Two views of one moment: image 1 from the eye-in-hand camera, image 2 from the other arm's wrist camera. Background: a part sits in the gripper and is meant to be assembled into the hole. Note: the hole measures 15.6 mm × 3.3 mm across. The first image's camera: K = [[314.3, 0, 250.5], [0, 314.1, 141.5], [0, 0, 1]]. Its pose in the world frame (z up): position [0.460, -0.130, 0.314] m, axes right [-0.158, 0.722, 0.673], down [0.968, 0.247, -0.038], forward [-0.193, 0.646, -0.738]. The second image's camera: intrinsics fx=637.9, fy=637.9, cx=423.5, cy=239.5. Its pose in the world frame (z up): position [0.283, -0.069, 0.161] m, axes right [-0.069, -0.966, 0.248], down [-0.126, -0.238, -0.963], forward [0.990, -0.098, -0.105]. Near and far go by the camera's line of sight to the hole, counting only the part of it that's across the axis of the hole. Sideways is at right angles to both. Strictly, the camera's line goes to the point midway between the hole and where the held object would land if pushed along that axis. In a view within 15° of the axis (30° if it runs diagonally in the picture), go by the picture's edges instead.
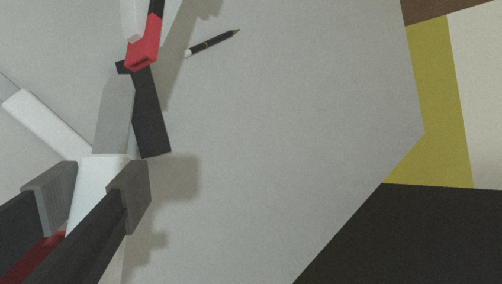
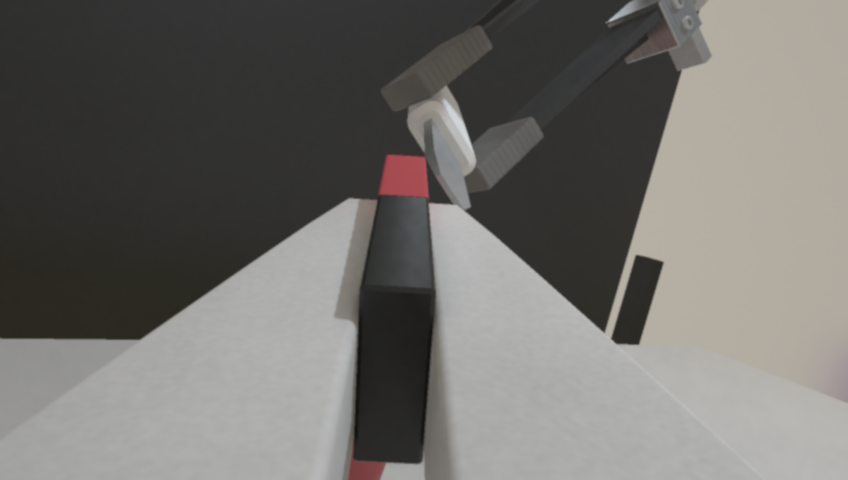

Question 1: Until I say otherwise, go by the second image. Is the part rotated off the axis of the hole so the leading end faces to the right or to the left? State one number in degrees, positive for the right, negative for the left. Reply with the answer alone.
-1
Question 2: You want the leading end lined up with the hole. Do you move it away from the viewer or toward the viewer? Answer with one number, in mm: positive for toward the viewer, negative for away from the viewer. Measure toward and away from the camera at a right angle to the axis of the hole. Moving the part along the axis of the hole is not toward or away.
1.0
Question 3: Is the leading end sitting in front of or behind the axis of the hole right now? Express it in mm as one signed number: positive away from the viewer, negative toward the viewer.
1.0
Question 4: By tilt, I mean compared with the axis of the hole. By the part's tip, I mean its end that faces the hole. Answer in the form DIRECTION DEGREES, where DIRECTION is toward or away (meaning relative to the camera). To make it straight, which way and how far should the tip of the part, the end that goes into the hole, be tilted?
toward 2
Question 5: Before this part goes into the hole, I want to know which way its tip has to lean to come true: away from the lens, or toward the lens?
Toward the lens
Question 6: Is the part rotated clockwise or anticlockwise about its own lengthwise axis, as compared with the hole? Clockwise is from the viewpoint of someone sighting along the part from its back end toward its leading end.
clockwise
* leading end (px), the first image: (121, 74)
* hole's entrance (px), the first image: (140, 63)
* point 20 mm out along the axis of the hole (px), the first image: (134, 97)
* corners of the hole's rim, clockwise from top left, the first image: (128, 67), (146, 57), (152, 60), (133, 70)
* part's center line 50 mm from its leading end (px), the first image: (106, 172)
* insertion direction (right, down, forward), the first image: [0.01, -0.94, 0.35]
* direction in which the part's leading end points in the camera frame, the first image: [-0.02, -0.93, 0.37]
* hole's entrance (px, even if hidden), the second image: (402, 208)
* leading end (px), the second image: (449, 193)
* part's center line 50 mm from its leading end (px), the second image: (441, 137)
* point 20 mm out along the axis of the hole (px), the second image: (404, 181)
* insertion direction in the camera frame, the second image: [0.01, 0.33, -0.94]
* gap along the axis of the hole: 11.6 mm
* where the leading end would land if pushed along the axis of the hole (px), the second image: (453, 210)
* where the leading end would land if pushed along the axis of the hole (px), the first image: (125, 55)
